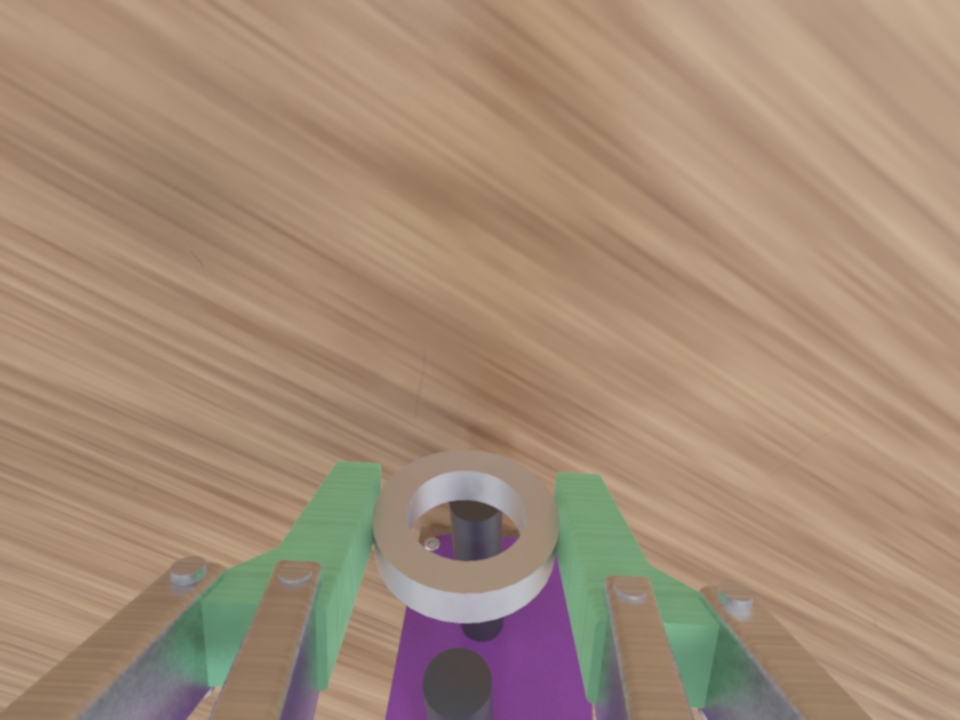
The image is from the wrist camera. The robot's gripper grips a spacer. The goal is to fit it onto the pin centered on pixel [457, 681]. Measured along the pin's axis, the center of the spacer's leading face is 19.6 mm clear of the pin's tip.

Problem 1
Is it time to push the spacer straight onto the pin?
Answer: Not yet. Swing the spacer's tail end 5 degrees left and 3 degrees towards the camera, pivoting on its leading end. Shift the spacer 4.1 mm left and 18.5 mm towards the camera. Then guide it straight on.

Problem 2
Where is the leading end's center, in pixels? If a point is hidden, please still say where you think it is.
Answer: (465, 541)

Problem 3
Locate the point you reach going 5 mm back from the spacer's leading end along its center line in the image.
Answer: (465, 525)

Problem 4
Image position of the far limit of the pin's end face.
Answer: (454, 647)

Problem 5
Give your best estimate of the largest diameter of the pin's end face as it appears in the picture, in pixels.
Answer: 72 px

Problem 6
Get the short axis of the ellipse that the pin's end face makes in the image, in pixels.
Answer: 68 px

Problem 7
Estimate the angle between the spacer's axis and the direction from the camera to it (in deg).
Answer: 40 degrees

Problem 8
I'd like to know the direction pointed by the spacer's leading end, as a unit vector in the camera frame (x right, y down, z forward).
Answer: [-0.04, 0.84, 0.54]

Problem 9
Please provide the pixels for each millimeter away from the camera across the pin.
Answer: 5.1

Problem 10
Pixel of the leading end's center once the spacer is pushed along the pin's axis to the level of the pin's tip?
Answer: (469, 596)

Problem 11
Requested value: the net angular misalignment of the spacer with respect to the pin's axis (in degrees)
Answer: 5 degrees
